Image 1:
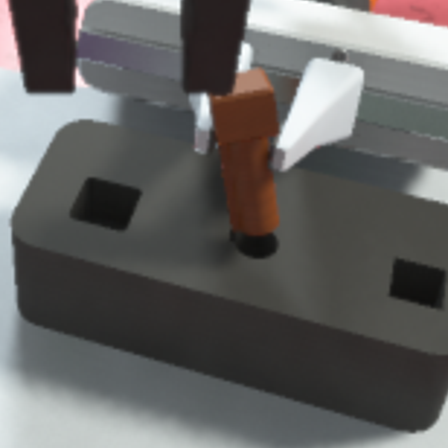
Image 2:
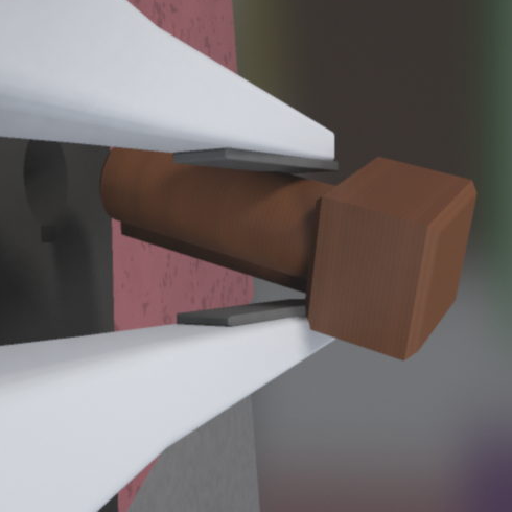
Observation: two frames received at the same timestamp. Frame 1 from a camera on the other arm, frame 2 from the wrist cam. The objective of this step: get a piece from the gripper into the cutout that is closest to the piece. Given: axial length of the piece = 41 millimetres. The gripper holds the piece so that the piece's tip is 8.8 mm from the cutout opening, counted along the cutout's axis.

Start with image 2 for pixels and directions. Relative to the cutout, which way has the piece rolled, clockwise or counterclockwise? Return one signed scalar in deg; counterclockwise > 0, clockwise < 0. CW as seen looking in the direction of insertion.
22

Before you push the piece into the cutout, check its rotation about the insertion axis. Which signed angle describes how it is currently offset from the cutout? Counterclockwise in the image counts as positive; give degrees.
+22°

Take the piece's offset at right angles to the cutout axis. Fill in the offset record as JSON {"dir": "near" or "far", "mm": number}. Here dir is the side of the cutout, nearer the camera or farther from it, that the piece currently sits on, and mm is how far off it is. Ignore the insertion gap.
{"dir": "far", "mm": 2.1}

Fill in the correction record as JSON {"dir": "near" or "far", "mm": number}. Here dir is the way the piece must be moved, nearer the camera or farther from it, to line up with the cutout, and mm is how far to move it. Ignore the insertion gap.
{"dir": "near", "mm": 2.1}

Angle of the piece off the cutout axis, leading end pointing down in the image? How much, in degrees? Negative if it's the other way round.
-15

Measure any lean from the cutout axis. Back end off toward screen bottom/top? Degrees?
Toward screen bottom, 15°

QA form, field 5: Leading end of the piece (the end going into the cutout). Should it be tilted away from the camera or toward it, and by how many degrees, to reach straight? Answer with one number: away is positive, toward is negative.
-15°

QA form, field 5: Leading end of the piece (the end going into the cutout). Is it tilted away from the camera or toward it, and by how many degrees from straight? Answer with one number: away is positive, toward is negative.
15°
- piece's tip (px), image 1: (258, 225)
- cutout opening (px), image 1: (256, 241)
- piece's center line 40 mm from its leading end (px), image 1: (238, 84)
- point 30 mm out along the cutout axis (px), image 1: (269, 161)
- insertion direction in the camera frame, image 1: [-0.01, 0.76, 0.64]
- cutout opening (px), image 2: (46, 178)
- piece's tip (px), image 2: (124, 175)
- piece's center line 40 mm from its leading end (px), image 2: (442, 268)
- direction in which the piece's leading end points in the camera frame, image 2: [-0.90, -0.27, 0.34]
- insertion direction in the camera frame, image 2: [-0.99, 0.01, 0.12]
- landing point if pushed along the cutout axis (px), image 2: (54, 177)
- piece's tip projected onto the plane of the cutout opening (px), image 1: (255, 248)

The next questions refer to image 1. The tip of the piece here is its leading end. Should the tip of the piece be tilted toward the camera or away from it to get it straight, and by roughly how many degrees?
Away from the camera, 15°

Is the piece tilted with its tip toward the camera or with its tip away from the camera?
It's tilted 15° with its tip toward the camera.
